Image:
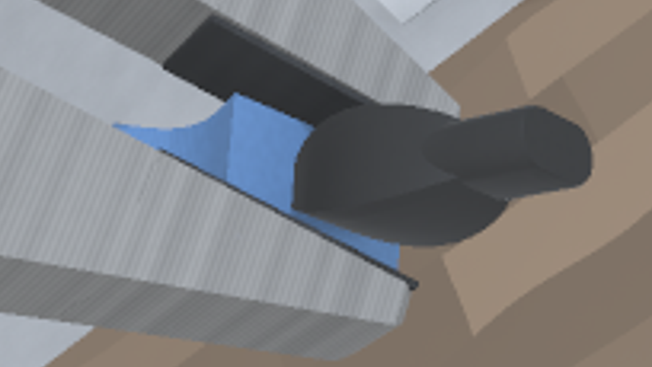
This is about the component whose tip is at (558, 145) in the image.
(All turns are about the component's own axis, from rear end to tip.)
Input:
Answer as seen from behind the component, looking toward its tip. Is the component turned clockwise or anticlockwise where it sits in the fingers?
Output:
Clockwise
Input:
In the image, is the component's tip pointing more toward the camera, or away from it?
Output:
Toward
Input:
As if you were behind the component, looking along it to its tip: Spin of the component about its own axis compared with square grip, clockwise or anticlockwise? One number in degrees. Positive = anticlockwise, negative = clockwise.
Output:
-18
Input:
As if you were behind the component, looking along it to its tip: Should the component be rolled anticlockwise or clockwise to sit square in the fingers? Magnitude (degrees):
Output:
18 degrees anticlockwise
